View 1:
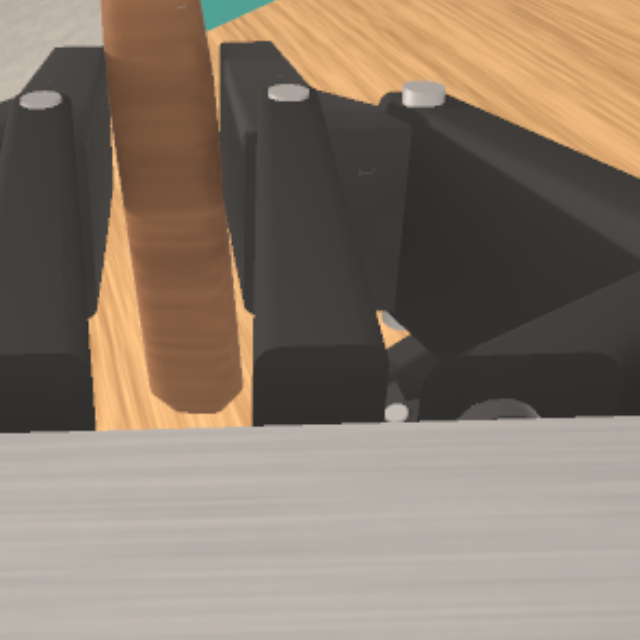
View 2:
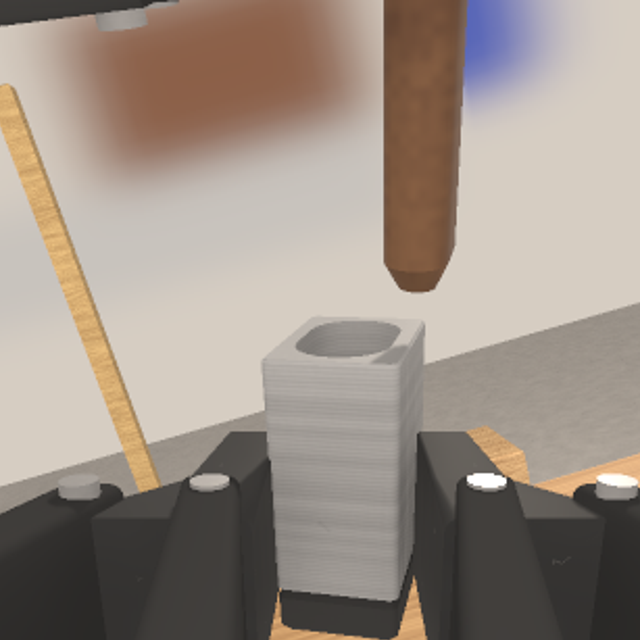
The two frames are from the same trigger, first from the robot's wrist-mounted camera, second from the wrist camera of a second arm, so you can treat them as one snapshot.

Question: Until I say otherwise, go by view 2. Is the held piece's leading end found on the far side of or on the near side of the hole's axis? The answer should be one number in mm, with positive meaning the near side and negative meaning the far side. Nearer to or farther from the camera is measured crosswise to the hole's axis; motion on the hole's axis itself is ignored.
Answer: -5

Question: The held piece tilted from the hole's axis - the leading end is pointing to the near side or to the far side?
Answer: Far side

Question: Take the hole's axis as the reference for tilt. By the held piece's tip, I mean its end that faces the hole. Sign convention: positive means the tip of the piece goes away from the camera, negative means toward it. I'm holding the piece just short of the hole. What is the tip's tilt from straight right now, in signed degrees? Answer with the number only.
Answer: 8

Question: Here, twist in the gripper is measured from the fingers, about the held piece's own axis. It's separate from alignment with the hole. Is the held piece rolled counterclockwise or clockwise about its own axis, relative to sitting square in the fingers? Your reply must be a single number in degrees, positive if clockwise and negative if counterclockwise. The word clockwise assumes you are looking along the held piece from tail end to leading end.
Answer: 12
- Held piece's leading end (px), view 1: [198, 403]
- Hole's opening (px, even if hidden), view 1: [240, 470]
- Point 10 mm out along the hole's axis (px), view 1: [226, 423]
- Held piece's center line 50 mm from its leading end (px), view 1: [166, 139]
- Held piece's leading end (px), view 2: [419, 281]
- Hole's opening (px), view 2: [349, 337]
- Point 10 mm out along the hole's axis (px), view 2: [348, 266]
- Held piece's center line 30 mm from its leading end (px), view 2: [425, 40]
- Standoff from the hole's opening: 7 mm
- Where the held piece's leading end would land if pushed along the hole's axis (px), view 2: [418, 328]
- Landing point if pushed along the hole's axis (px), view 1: [207, 433]

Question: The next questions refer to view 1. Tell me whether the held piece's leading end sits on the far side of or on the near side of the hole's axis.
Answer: Far side
